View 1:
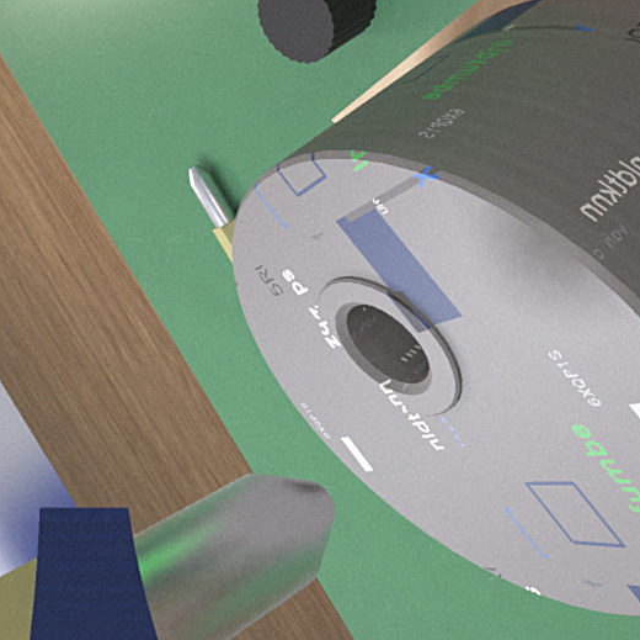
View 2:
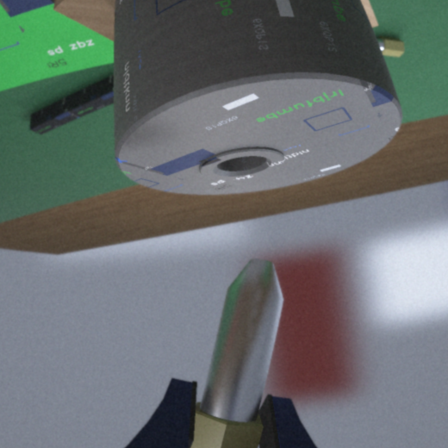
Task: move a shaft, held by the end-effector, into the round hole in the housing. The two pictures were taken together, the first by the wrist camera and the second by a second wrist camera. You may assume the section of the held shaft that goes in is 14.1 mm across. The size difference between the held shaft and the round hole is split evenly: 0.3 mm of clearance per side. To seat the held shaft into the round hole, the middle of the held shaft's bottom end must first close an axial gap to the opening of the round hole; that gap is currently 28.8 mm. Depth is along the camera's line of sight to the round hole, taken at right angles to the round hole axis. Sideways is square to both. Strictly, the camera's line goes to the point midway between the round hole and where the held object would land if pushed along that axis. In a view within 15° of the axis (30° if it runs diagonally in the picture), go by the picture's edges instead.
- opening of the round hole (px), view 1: (381, 348)
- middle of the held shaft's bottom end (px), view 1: (317, 502)
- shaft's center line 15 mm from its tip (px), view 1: (237, 551)
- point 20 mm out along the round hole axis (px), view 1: (296, 425)
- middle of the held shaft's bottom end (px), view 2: (262, 261)
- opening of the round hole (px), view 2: (242, 166)
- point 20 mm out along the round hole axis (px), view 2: (252, 233)
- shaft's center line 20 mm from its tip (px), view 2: (245, 340)
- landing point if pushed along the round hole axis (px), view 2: (246, 153)
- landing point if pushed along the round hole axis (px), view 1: (447, 375)
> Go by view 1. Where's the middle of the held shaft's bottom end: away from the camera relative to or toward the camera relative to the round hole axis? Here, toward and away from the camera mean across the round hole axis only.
toward
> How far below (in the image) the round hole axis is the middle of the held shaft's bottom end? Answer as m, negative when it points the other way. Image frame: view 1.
0.0088
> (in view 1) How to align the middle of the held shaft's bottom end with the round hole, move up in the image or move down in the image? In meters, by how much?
0.0088 m up
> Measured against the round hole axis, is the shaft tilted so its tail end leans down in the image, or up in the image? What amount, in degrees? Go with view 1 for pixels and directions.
9° up
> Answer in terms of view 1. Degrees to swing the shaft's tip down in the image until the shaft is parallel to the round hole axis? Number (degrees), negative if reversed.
-9
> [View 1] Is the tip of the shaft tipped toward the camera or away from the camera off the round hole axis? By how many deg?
18° away
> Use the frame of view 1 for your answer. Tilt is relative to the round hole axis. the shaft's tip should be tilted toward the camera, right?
yes
